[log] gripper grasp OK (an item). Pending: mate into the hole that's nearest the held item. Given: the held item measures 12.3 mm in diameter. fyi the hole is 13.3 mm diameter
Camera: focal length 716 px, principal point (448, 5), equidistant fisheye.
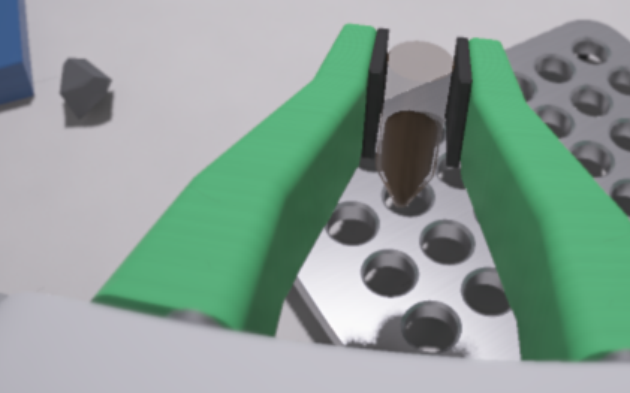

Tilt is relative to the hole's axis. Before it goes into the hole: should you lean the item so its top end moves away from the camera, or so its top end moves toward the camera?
toward
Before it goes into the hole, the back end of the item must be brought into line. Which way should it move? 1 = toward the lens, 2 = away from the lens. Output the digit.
1
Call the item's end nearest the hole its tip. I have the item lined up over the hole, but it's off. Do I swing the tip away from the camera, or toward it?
Away from the camera.
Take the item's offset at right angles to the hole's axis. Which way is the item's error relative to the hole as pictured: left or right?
Right
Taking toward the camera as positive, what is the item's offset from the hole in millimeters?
4.4 mm
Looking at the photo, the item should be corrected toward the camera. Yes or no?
No
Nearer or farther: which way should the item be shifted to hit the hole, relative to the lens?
Farther
